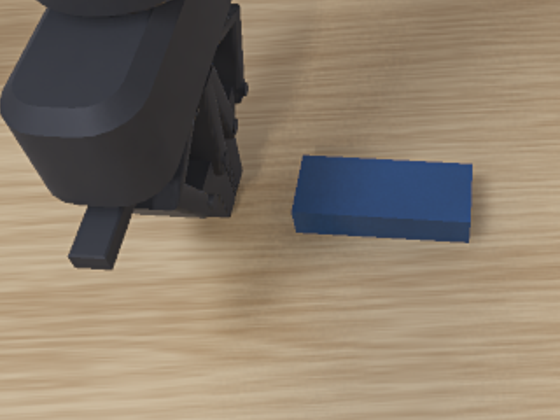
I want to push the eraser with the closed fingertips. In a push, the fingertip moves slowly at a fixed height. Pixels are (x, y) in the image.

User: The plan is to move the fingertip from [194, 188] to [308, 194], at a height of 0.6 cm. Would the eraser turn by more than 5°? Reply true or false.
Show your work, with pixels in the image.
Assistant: In the image, it goes mostly right.
The center of mass is at [384, 198].
The push's line passes through the center of mass.
Pushing right, through the center of mass, slides it with almost no turn.
Answer: false
